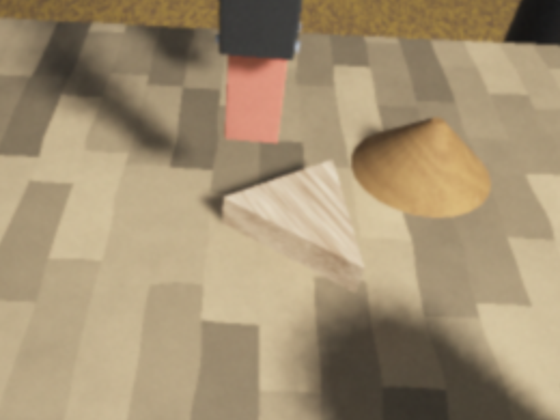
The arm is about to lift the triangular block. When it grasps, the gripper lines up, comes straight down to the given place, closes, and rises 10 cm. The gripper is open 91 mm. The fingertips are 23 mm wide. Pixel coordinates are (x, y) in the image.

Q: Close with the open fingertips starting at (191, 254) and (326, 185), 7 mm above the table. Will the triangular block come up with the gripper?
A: No.
